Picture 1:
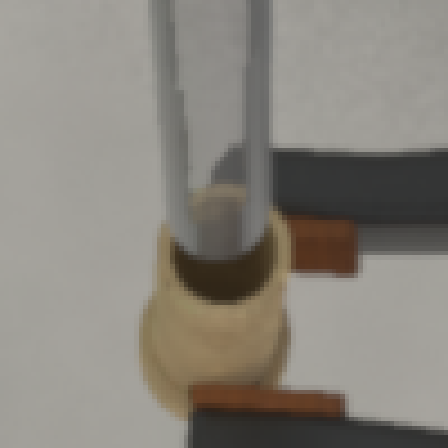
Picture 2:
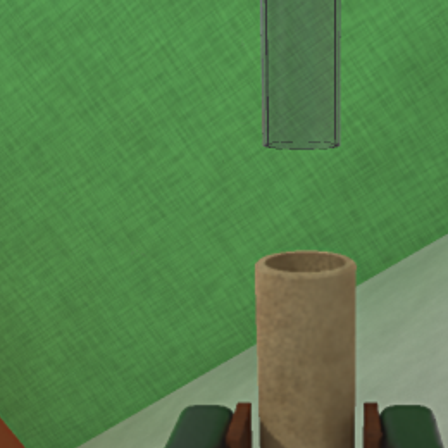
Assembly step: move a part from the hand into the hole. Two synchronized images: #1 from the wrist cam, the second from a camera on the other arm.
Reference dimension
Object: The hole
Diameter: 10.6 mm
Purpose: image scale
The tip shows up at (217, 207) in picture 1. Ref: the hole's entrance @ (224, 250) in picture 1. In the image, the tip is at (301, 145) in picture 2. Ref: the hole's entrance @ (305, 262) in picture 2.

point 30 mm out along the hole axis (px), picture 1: (234, 153)
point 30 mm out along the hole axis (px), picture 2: (302, 17)
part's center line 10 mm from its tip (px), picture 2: (300, 62)
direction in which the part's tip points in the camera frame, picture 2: [0.00, 0.94, 0.33]
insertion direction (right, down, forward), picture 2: [0.00, 0.93, 0.37]
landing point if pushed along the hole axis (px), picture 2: (302, 260)
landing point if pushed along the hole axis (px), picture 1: (213, 253)
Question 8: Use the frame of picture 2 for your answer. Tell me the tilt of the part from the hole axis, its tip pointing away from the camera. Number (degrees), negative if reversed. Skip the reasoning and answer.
-2
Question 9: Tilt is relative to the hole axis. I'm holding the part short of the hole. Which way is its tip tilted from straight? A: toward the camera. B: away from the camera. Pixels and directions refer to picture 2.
A
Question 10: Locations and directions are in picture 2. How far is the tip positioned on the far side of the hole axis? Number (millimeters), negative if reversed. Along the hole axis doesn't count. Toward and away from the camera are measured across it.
1.0
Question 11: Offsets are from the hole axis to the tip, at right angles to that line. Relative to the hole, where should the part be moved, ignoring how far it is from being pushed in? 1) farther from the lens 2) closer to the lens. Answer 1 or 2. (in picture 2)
2
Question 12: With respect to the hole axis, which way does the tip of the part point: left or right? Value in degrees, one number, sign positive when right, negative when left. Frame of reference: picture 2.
0
